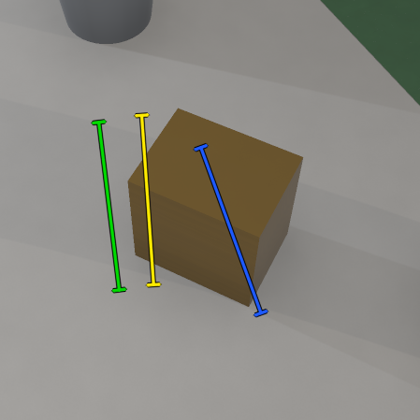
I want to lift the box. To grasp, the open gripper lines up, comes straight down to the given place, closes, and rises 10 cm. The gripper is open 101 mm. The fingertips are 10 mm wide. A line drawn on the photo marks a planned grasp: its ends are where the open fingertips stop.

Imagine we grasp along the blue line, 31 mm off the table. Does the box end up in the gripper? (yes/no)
yes
